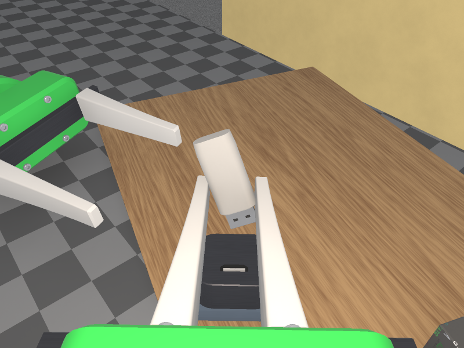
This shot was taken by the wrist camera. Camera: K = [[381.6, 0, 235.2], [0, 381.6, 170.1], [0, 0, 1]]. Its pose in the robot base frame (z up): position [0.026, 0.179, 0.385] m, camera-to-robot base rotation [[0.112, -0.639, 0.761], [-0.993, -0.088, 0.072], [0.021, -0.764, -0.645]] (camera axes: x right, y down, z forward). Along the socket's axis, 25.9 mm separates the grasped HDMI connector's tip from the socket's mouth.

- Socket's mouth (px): [234, 267]
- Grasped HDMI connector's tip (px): [244, 223]
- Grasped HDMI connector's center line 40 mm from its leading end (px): [216, 149]
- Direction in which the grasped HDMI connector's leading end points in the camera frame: [0.33, 0.88, 0.34]
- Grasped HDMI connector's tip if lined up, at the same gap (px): [235, 227]
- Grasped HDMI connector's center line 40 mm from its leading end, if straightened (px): [247, 149]
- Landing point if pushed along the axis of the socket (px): [242, 263]
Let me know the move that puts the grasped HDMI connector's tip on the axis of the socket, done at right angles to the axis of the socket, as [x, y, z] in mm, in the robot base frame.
[-4.1, 4.2, 0.7]
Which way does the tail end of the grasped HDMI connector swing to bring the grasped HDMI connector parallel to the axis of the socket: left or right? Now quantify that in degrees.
Right, 21 degrees
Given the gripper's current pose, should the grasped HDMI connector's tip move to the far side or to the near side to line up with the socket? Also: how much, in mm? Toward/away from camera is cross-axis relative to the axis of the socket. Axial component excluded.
Near side, 3.8 mm
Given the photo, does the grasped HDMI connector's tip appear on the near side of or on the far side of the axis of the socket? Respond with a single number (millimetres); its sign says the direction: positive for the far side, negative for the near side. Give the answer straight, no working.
+3.8
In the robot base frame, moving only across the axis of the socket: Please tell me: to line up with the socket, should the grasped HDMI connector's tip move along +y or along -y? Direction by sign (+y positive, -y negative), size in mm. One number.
+4.2
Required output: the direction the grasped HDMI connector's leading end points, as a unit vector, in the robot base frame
[-0.27, -0.38, -0.89]
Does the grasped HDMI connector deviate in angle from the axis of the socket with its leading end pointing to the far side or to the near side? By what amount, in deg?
Near side, 8 degrees
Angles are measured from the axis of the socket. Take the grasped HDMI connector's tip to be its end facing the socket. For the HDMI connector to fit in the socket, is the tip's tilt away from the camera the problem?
No
